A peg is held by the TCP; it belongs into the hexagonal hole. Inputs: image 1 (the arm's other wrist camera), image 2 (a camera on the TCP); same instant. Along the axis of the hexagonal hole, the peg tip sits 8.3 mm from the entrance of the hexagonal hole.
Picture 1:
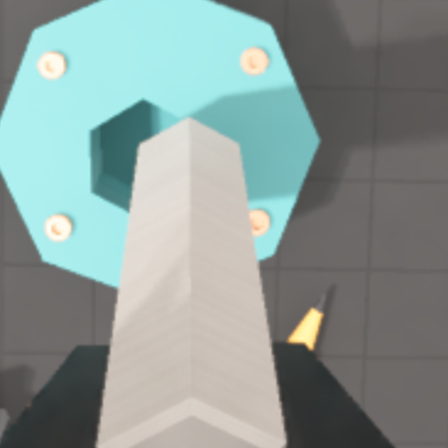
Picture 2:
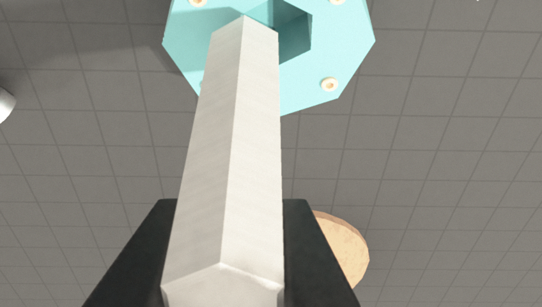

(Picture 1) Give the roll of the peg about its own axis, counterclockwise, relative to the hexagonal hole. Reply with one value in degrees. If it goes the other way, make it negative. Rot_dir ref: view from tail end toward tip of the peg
-1

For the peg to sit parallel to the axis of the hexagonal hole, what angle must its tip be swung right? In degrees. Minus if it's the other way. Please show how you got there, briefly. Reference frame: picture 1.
Tip at x=189, y=169
50 mm back along its center line: x=190, y=285
If it were straight, that would be at x=187, y=235
The difference has a component of 2.8 px right
At about 6.43 px/mm, that's 2.8 / 6.43 = 0.4 mm
Its tail end leans asin(0.4 / 50) = 0° that way
Answer: 0

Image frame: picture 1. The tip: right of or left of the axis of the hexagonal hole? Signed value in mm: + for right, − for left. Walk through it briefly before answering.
Tip at x=189, y=169, hexagonal hole at x=144, y=160
Gap along the axis ≈ 8.3 mm
Pushed straight in, it lands at x=189, y=161
Its miss has a component of 44.7 px right
Scale that way ≈ 4.63 px/mm
Offset = 44.7 / 4.63 = 9.7 mm
Answer: 9.7

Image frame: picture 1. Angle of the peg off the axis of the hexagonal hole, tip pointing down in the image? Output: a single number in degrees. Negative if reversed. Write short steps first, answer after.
Tip at x=189, y=169
50 mm back along its center line: x=190, y=285
If it were straight, that would be at x=187, y=235
The difference has a component of 51.9 px down in the image
At about 6.24 px/mm, that's 51.9 / 6.24 = 8.3 mm
Its tail end leans asin(8.3 / 50) = 10° that way, so its tip points up in the image
Answer: -10

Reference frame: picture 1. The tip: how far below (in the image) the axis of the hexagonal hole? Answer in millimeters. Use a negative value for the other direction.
0.2
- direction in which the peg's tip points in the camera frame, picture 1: [-0.04, -0.28, 0.96]
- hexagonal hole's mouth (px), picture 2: x=275, y=33
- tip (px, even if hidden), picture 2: x=245, y=48
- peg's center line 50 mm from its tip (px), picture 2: x=237, y=144
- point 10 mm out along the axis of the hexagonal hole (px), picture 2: x=276, y=52
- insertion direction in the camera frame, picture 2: [-0.01, -0.74, 0.67]
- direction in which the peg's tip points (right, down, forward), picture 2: [0.00, -0.62, 0.78]
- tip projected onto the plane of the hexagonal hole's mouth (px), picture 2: x=246, y=33
